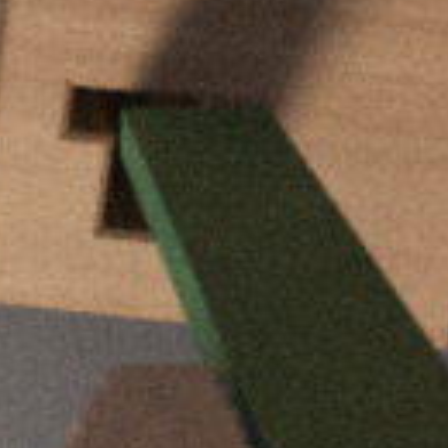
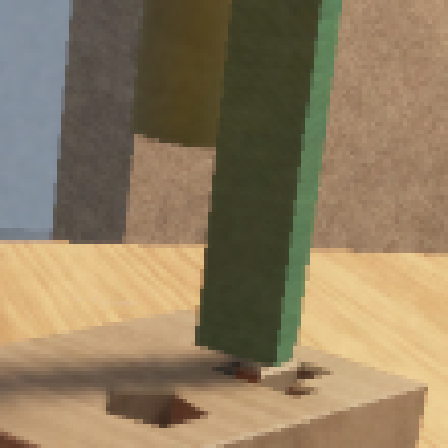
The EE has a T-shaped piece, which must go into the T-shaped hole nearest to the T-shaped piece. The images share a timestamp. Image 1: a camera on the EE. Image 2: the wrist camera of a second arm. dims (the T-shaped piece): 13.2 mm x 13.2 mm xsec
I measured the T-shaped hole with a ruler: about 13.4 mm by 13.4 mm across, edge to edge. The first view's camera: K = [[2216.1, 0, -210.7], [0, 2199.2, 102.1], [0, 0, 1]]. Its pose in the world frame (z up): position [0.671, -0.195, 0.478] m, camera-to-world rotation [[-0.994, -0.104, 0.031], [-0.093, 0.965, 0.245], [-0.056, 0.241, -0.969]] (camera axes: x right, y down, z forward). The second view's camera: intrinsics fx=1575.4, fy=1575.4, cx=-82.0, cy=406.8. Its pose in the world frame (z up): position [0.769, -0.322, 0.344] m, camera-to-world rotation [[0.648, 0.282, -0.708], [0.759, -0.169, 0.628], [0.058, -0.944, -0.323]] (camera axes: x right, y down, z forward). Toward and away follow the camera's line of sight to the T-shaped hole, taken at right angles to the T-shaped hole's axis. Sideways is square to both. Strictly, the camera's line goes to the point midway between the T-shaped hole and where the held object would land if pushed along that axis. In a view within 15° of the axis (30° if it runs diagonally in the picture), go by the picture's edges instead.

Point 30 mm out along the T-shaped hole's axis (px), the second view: (314, 161)
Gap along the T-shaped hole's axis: 2 mm
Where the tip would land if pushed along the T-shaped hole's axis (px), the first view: (190, 170)
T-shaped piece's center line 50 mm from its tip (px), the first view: (290, 374)
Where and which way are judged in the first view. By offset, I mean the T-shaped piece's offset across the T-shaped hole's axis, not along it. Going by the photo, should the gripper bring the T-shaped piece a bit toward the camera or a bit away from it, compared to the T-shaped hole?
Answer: A bit toward the camera, 2 mm.
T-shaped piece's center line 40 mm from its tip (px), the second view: (294, 62)
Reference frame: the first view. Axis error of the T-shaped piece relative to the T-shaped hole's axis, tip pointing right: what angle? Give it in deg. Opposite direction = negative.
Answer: -1
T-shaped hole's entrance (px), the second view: (284, 374)
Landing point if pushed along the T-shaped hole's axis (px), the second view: (257, 364)
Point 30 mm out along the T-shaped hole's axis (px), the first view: (173, 264)
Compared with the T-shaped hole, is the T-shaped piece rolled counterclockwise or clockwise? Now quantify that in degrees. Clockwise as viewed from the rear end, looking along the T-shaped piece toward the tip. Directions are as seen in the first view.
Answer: Counterclockwise, 6°
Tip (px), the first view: (193, 177)
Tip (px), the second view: (259, 348)
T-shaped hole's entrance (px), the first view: (137, 163)
